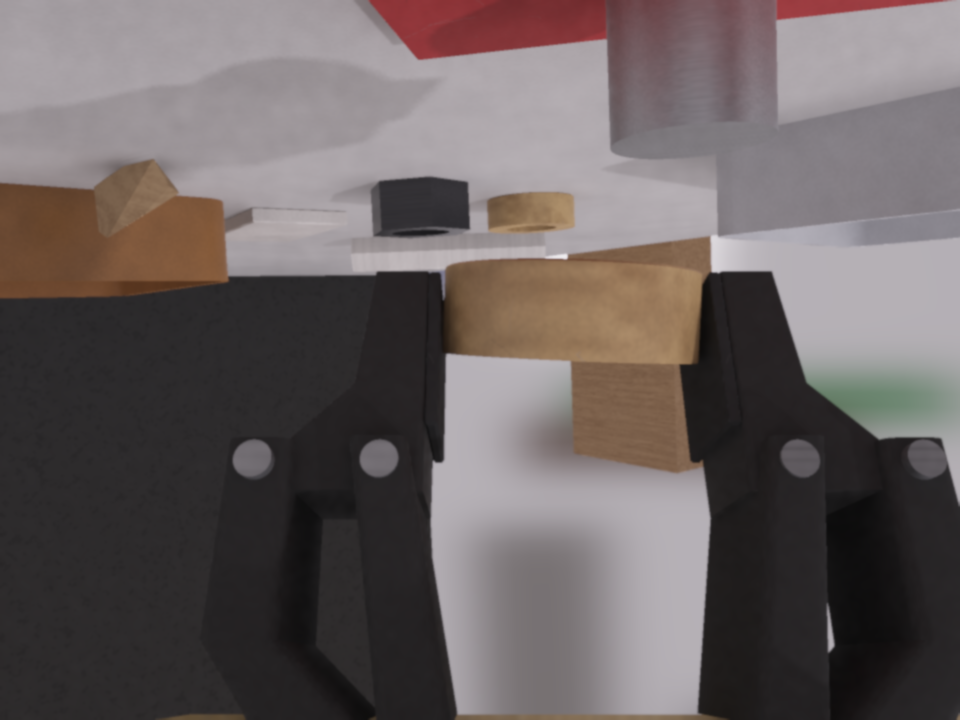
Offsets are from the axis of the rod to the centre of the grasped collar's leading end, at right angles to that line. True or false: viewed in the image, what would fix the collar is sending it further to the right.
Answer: True
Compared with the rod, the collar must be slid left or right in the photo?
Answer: Right
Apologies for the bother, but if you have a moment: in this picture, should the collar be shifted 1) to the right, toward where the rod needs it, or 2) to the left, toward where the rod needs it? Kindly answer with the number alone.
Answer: 1
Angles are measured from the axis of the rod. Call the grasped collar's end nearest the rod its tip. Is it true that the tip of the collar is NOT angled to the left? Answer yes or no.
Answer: yes
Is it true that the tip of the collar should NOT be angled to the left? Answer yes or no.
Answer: no
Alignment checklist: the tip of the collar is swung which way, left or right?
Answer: right
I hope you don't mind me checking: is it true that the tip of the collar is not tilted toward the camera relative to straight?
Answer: Yes
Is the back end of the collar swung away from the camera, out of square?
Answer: No
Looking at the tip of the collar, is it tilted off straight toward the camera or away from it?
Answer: Away
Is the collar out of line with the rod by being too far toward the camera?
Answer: No
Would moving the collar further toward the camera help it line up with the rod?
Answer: Yes
